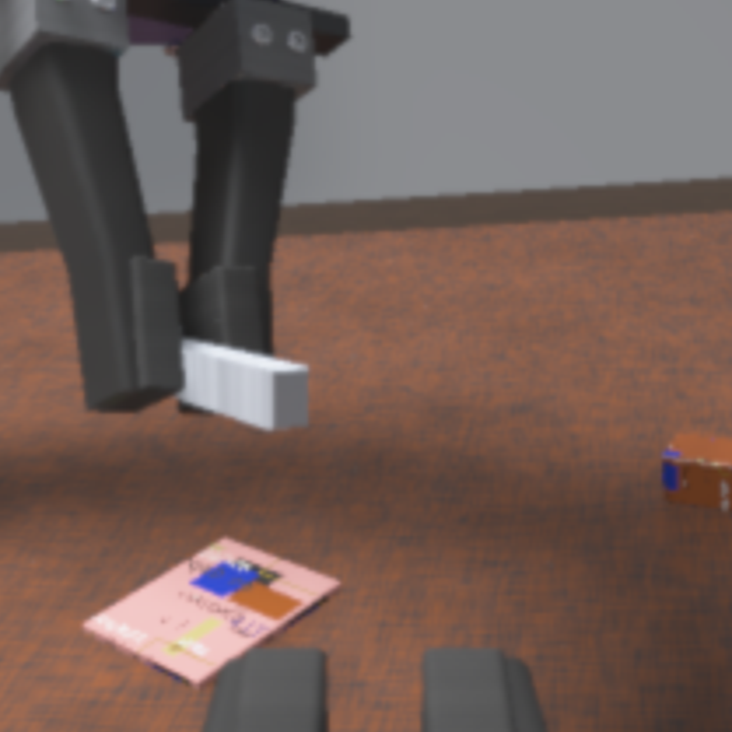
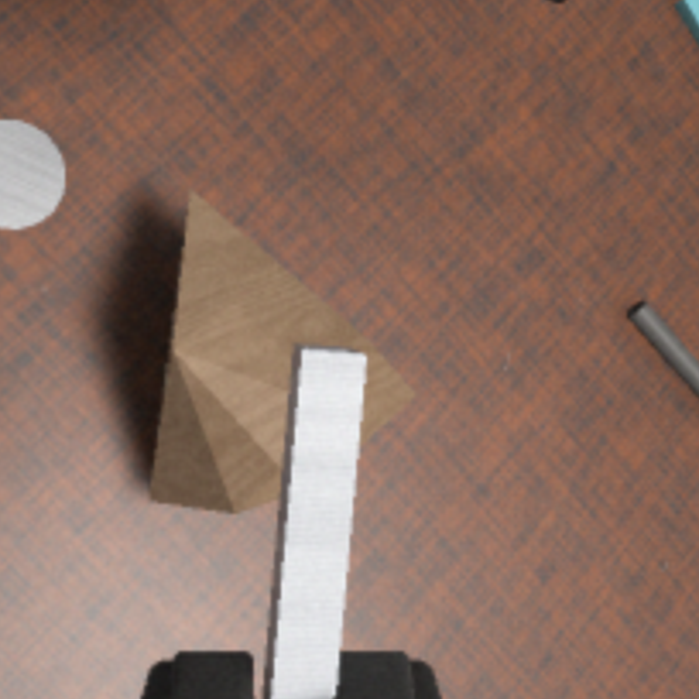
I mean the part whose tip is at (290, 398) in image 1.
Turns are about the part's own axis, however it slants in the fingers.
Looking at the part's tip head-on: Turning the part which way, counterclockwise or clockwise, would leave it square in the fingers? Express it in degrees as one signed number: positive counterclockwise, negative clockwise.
-6
